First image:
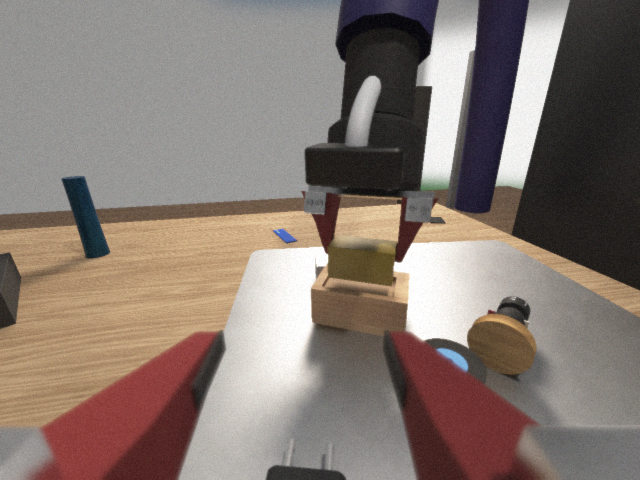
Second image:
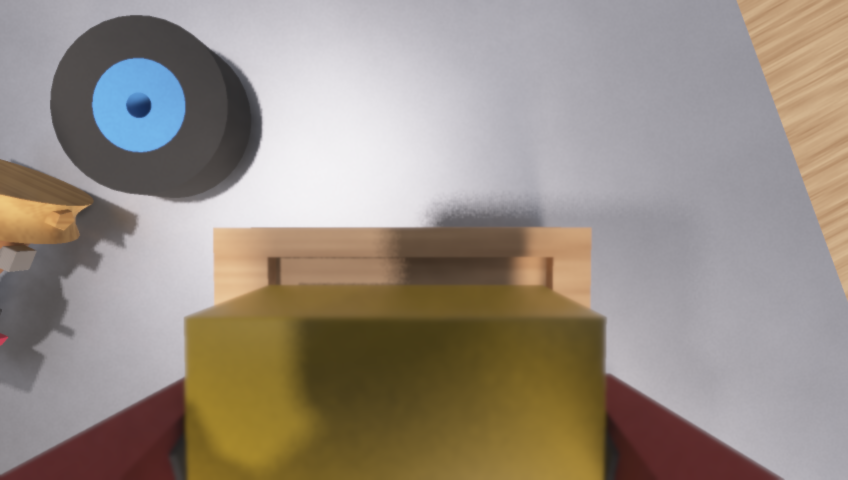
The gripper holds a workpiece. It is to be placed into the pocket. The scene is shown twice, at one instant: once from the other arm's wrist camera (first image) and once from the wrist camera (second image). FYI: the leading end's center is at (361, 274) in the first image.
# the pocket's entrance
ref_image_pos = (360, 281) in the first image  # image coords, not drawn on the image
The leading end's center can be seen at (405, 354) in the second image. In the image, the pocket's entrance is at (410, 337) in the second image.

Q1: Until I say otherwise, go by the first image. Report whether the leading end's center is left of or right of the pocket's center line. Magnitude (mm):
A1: Right, 1 mm
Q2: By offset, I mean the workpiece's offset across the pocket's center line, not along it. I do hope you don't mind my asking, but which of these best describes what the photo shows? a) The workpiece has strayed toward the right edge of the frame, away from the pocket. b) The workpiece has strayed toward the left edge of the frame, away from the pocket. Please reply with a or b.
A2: a
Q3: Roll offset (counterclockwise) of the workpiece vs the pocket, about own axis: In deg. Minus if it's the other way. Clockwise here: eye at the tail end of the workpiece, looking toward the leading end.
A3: 0
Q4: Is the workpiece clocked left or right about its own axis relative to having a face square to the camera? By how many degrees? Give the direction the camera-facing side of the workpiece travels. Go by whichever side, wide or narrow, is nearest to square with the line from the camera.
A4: Left, 9°
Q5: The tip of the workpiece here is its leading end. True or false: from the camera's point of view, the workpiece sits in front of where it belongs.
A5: False
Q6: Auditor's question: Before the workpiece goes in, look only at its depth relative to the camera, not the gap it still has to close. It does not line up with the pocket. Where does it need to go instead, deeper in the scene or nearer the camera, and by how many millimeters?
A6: Nearer the camera, 2 mm
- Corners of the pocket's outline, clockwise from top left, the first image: (332, 268), (396, 277), (393, 297), (321, 286)
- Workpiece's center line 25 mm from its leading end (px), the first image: (362, 246)
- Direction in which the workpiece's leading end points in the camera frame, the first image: [0.01, 0.93, 0.37]
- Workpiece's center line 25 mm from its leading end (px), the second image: (396, 414)
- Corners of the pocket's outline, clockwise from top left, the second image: (267, 257), (553, 257), (551, 416), (269, 416)
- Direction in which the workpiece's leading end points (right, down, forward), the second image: [0.00, -0.03, 1.00]
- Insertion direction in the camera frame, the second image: [0.00, -0.03, 1.00]
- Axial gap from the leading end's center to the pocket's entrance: 6 mm
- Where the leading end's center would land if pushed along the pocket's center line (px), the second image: (406, 345)
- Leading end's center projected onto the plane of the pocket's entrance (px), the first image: (361, 280)
